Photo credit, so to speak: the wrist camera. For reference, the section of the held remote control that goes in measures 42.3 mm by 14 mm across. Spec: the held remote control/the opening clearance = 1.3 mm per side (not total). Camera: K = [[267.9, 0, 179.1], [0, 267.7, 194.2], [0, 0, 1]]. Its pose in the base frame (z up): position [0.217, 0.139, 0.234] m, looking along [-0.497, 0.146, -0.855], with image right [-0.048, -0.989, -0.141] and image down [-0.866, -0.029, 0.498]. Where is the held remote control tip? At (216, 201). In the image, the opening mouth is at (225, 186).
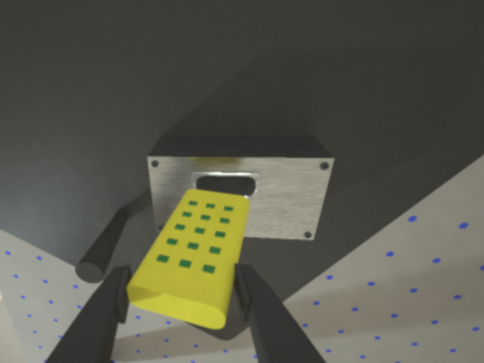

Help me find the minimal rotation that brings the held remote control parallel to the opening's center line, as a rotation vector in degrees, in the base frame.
[11, 1, 0]

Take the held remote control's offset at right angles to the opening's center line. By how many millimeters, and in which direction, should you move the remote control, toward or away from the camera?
6.0 mm away from the camera

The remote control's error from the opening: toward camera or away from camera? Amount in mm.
Toward camera, 6.0 mm.

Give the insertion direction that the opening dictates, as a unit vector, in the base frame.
[0.00, 0.00, -1.00]

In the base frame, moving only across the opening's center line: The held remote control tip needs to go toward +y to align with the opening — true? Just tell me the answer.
no

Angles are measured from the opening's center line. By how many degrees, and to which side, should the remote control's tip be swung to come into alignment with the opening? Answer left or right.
10.8 degrees, left

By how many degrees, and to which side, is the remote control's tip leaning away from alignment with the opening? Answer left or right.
10.8 degrees, right

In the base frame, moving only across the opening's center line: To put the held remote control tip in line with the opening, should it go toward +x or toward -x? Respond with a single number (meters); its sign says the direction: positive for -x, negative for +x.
0.0059

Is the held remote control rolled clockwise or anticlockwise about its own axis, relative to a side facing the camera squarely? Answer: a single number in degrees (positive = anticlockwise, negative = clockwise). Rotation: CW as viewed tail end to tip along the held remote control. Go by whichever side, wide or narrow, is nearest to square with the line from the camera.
16.8

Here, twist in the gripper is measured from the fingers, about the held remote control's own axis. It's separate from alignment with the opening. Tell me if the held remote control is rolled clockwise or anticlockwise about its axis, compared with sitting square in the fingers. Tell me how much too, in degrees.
0.2° anticlockwise

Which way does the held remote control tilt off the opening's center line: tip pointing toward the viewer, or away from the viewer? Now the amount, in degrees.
0.4° toward
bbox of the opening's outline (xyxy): [195, 176, 255, 196]
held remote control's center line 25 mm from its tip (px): (207, 223)
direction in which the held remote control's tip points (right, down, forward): [0.32, -0.49, 0.81]
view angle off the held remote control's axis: 33.7°
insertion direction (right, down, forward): [0.14, -0.50, 0.86]
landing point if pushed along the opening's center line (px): (217, 179)
